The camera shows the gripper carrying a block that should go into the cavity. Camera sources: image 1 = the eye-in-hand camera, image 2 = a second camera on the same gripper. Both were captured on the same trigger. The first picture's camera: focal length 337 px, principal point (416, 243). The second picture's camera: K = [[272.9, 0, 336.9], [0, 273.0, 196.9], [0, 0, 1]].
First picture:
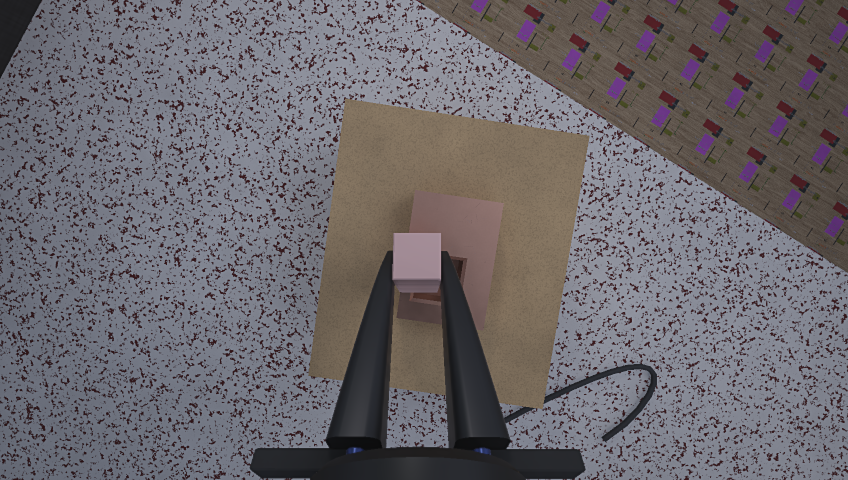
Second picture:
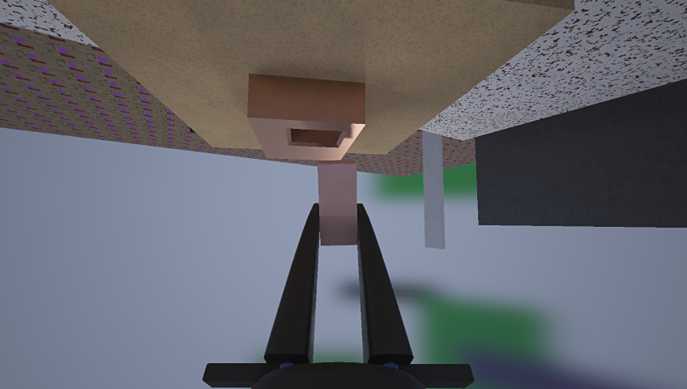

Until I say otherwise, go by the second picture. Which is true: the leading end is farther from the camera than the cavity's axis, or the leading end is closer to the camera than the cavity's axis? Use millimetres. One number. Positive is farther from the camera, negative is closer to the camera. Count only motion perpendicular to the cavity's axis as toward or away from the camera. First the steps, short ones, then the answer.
Leading end at (337, 161), cavity at (315, 139)
Gap along the axis ≈ 12.0 mm
Pushed straight in, it lands at (337, 142)
Its miss has a component of 2.5 px farther from the camera
Scale that way ≈ 0.5 px/mm
Offset = 2.5 / 0.5 = 5.0 mm
Final answer: 5.0
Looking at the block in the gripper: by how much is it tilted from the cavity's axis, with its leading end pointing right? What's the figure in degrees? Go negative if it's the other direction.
-2
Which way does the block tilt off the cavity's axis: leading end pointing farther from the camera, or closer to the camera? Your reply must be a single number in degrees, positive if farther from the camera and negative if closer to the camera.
-18
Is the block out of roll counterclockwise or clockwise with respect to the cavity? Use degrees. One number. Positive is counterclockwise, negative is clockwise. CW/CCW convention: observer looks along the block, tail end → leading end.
8
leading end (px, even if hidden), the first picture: (418, 273)
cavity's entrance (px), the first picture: (438, 279)
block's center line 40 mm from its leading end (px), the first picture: (417, 260)
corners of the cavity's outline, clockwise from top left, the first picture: (419, 254), (463, 261), (456, 304), (412, 298)
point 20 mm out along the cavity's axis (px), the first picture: (440, 285)
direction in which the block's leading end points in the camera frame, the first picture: [0.02, 0.25, 0.97]
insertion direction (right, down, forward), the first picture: [0.00, -0.05, 1.00]
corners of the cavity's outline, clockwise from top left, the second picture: (290, 129), (343, 132), (336, 146), (291, 144)
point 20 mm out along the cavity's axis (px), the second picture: (315, 173)
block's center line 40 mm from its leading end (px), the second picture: (338, 225)
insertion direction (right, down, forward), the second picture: [0.01, -1.00, 0.09]
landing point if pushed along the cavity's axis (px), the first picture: (418, 271)
